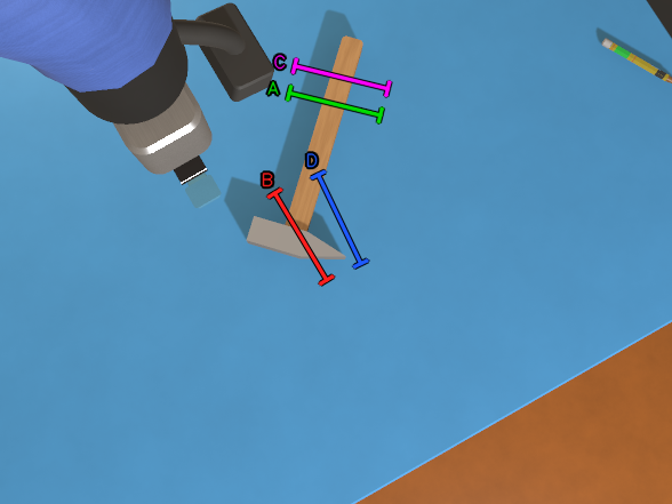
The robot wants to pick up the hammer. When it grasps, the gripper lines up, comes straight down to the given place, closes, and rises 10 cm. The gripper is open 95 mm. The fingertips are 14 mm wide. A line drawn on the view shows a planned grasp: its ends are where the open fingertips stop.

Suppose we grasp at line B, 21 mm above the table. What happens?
It's held firmly, and lifts cleanly.
